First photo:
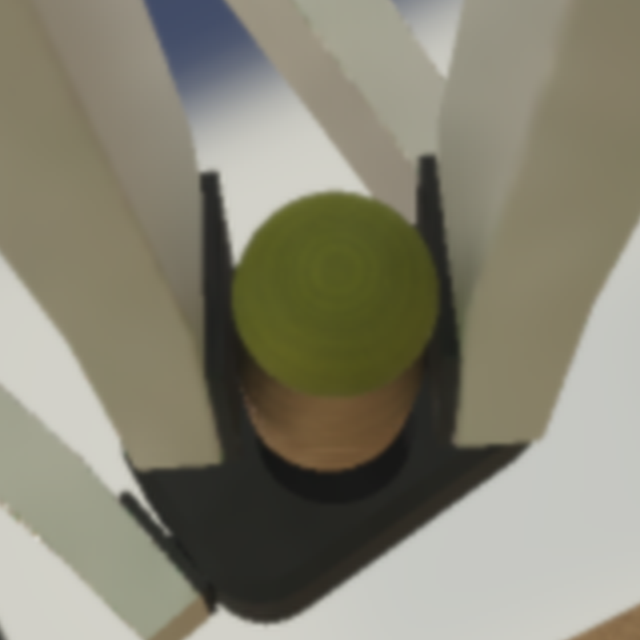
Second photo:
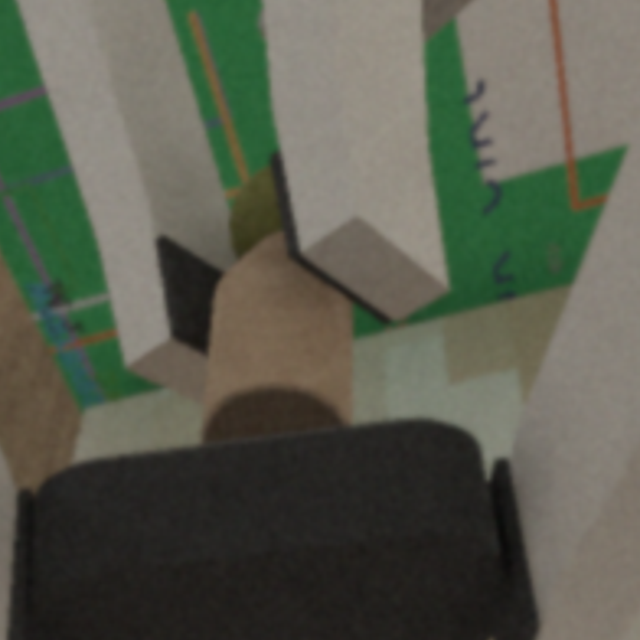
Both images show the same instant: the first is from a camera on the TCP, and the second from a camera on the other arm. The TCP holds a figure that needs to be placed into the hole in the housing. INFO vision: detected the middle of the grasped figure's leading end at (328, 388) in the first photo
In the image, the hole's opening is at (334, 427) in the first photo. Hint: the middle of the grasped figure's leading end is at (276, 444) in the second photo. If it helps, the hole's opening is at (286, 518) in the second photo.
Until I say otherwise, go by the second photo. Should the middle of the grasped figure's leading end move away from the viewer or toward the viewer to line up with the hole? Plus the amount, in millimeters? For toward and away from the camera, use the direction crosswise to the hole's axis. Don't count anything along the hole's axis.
1.6 mm away
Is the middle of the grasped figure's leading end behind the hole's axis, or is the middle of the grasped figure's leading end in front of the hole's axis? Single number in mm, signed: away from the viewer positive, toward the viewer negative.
-1.6
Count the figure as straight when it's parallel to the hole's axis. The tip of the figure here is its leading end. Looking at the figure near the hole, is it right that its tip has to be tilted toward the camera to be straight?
No
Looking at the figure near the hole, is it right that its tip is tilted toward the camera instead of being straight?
Yes
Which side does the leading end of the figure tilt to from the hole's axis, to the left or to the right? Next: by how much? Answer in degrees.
5 deg left
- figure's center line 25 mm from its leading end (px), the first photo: (331, 345)
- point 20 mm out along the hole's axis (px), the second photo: (276, 394)
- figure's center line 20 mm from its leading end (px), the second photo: (281, 342)
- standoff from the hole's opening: 10.5 mm
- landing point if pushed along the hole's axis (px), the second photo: (281, 511)
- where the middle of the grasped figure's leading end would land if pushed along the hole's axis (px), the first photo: (329, 415)
